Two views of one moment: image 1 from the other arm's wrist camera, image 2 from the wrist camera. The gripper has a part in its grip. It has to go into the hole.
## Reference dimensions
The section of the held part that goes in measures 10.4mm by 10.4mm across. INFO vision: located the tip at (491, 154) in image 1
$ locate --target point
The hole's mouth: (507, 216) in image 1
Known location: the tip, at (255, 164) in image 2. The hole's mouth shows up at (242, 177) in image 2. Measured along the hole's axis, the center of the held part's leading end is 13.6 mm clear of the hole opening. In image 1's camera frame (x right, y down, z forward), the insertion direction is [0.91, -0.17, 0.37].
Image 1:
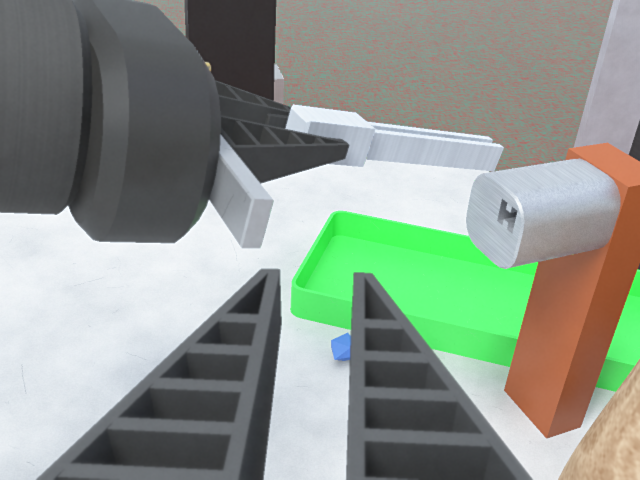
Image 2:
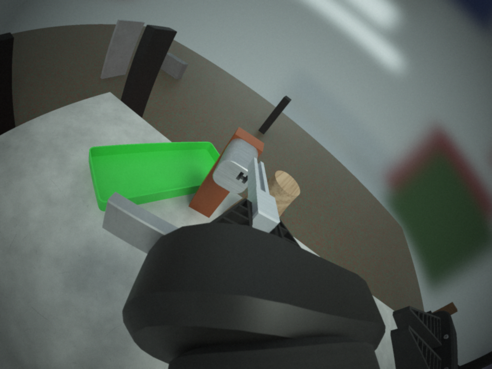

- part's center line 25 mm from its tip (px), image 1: (442, 148)
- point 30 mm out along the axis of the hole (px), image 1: (447, 227)
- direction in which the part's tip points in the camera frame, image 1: [0.86, 0.01, 0.51]
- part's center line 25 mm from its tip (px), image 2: (256, 175)
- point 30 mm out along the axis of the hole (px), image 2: (237, 196)
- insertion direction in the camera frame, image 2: [0.15, -0.61, 0.78]
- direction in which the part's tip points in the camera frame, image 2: [0.00, -0.46, 0.89]
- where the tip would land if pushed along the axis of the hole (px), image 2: (257, 157)
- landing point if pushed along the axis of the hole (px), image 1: (518, 149)
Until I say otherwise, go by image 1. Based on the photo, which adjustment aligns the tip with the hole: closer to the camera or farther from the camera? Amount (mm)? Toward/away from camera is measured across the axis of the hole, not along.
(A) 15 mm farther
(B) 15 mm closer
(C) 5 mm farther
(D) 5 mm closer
A
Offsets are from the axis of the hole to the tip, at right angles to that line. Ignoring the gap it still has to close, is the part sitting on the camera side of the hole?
Yes
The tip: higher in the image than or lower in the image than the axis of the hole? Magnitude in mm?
26 mm higher
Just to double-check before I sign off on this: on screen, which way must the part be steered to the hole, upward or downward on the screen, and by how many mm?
Downward, 26 mm
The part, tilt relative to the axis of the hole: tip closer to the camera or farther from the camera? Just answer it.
farther
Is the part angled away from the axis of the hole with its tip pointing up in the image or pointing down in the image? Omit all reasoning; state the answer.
down
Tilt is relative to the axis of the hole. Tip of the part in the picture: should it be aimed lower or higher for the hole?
higher
